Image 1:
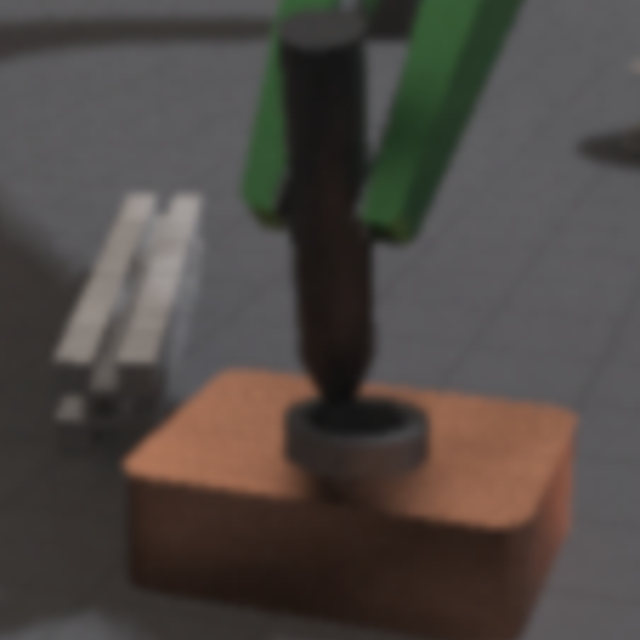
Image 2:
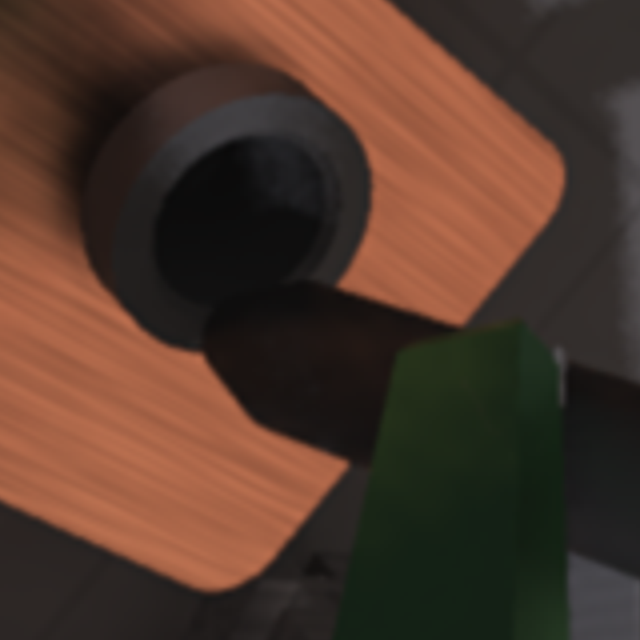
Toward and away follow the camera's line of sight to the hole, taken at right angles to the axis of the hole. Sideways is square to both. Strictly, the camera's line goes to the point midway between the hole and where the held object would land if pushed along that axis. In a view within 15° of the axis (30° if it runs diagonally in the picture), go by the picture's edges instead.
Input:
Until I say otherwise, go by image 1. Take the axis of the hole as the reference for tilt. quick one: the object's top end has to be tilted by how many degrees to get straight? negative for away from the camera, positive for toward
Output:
-18°
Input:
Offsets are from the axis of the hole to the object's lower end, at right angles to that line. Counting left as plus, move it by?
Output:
-2.4 mm
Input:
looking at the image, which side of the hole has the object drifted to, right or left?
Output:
left
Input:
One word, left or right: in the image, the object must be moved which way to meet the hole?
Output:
right
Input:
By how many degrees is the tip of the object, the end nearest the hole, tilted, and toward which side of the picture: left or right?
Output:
3° to the right
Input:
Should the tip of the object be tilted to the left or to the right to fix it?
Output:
The tip should be tilted to the left.
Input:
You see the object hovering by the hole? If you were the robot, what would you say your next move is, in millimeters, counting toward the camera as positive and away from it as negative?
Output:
+6.9 mm
